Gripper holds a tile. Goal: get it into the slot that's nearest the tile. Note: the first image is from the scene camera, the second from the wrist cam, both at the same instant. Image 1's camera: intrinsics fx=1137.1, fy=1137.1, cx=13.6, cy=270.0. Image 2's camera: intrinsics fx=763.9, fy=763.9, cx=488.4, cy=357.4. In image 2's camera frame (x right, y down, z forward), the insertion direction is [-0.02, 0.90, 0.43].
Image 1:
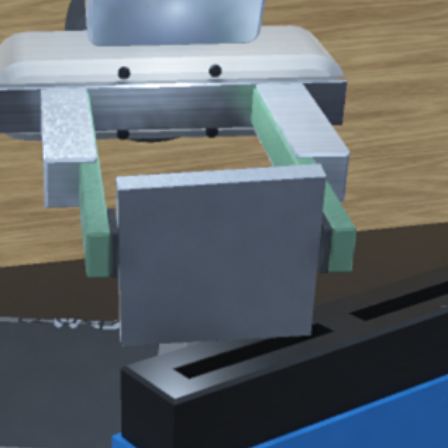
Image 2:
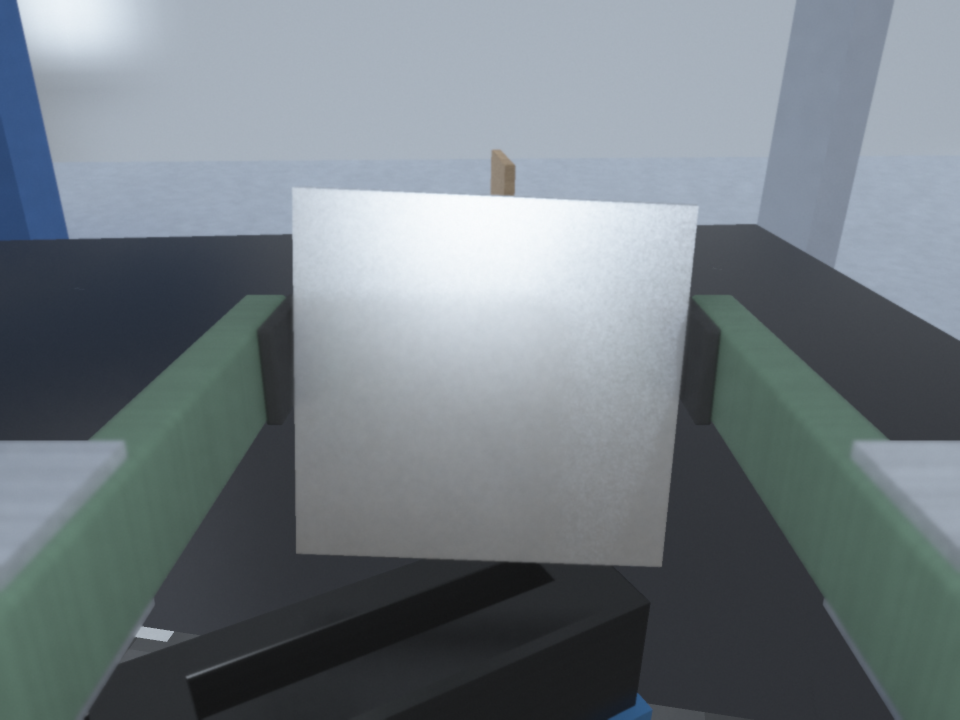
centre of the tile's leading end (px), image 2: (479, 551)
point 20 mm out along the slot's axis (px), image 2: (381, 518)
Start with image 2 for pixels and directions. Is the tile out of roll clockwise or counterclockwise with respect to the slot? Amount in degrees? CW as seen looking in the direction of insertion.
clockwise, 29 deg
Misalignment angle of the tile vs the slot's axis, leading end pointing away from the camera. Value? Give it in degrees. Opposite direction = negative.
-13
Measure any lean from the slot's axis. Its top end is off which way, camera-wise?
Away from the camera.
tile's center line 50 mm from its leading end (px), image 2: (494, 229)
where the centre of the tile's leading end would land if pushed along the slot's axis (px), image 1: (213, 360)
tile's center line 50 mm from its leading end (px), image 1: (219, 191)
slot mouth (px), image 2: (386, 624)
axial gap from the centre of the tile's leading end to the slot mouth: 9 mm
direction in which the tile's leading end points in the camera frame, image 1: [0.07, 0.81, 0.58]
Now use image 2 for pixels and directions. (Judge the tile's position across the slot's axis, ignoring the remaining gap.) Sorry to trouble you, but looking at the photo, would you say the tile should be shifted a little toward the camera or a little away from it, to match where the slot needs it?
toward
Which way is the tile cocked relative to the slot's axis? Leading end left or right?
left
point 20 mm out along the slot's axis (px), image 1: (258, 289)
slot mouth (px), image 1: (256, 349)
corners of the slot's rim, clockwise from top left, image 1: (172, 368), (317, 322), (335, 330), (188, 379)
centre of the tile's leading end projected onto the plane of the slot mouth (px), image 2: (478, 595)
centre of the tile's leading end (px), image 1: (214, 334)
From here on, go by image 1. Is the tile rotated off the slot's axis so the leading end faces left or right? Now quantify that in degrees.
left, 1 deg
